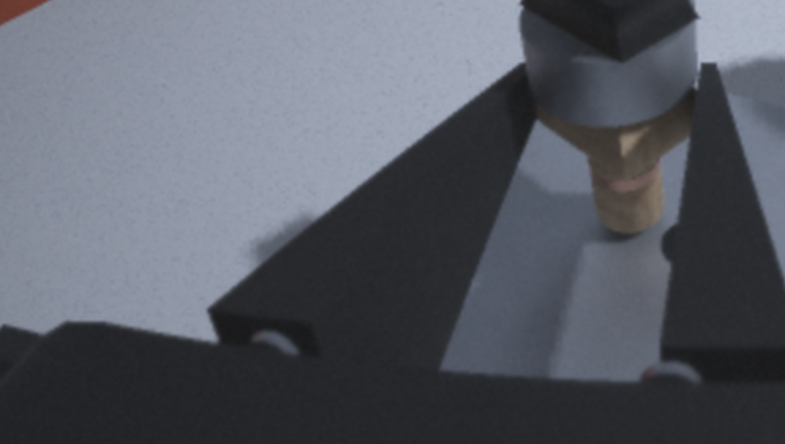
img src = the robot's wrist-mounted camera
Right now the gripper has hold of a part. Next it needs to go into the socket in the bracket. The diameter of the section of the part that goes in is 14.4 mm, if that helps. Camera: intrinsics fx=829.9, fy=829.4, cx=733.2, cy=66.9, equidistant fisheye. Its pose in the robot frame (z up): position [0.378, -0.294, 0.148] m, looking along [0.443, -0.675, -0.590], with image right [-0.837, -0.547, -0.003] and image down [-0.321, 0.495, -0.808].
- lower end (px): (630, 209)
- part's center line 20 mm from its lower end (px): (621, 136)
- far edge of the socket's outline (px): (693, 218)
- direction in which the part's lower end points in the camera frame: [0.01, 0.81, 0.59]
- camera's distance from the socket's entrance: 17.0 cm
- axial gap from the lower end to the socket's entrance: 2.7 mm
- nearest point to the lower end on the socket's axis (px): (696, 235)
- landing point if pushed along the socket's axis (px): (631, 218)
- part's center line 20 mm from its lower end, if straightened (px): (621, 137)
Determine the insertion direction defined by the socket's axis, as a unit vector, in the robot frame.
[0.00, 0.00, -1.00]
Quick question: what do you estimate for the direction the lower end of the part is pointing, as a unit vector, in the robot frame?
[-0.01, 0.00, -1.00]
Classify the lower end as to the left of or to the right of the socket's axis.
left
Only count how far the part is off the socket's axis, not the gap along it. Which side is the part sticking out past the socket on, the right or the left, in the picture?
left
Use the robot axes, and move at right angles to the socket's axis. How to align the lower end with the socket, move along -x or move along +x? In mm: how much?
-x, 15.6 mm
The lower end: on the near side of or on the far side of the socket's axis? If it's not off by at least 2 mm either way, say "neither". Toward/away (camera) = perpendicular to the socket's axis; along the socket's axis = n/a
far side
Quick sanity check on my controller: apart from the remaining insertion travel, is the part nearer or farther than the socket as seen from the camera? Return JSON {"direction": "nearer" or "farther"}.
{"direction": "farther"}
